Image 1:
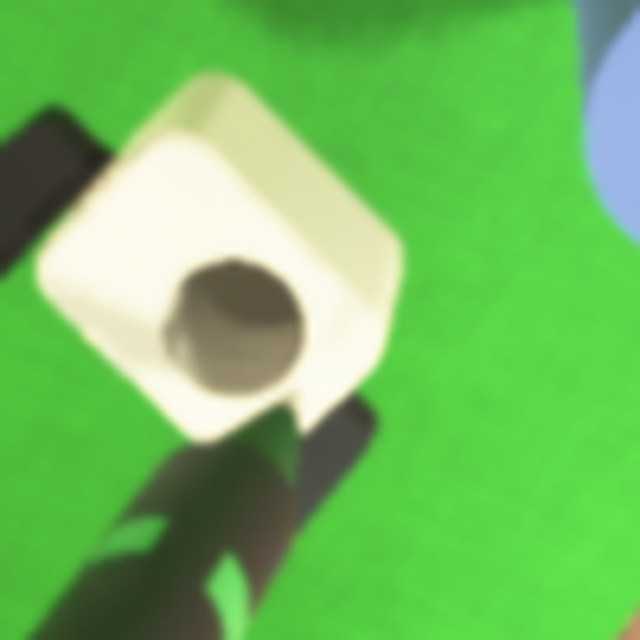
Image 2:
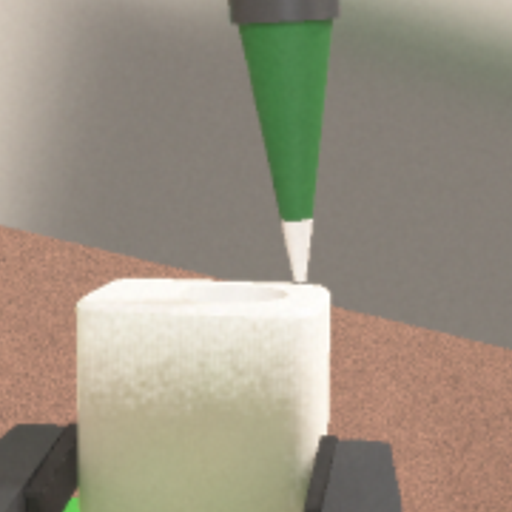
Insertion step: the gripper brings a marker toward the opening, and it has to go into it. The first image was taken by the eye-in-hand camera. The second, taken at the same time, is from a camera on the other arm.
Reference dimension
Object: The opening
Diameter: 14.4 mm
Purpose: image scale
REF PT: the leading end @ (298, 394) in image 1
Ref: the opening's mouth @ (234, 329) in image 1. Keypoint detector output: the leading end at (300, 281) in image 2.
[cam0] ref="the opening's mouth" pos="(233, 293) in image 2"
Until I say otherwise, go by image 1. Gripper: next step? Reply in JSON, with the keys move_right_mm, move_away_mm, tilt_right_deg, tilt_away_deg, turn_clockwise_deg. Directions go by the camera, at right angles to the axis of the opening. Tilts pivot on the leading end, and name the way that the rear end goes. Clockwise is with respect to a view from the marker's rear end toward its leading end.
{"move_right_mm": -8.1, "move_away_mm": -3.2, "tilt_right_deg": 5, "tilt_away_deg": -3, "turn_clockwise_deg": 0}
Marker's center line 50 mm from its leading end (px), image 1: (172, 585)
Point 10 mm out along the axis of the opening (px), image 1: (221, 358)
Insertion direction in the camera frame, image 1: [0.18, -0.40, 0.90]
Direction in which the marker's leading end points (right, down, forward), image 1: [0.28, -0.41, 0.87]
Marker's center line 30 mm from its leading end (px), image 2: (286, 46)
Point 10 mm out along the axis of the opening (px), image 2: (234, 217)
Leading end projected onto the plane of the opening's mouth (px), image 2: (299, 295)
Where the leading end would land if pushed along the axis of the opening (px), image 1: (300, 388)
